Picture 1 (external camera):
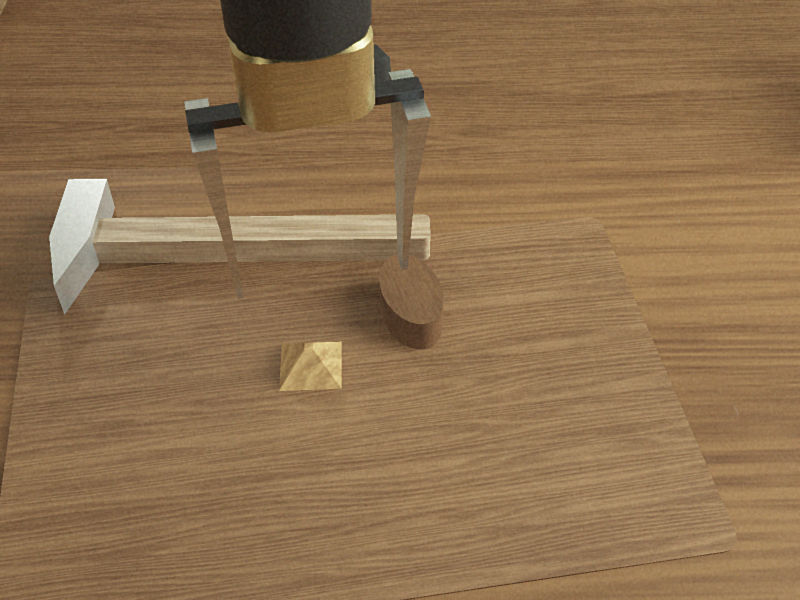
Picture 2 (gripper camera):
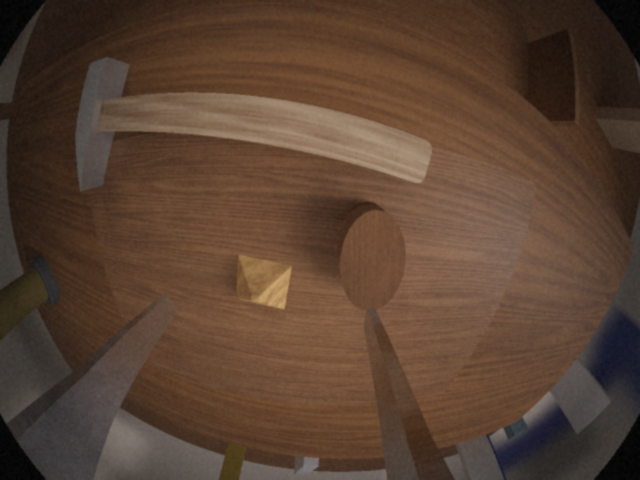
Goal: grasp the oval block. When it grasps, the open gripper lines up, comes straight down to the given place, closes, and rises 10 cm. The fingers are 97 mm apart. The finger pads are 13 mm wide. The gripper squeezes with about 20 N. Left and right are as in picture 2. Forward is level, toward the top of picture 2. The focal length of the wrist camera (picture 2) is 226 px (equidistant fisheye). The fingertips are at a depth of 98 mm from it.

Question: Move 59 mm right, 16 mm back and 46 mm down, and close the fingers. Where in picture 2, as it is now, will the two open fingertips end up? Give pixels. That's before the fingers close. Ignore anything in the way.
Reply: (294, 290) and (432, 288)

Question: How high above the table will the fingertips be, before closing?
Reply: 12 mm

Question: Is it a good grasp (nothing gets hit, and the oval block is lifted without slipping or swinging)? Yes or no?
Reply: Yes

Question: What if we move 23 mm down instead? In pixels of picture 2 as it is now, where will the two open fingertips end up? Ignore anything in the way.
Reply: (192, 282) and (358, 289)

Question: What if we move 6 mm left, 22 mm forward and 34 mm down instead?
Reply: (186, 241) and (348, 243)

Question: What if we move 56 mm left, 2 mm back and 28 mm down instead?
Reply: (137, 275) and (258, 286)
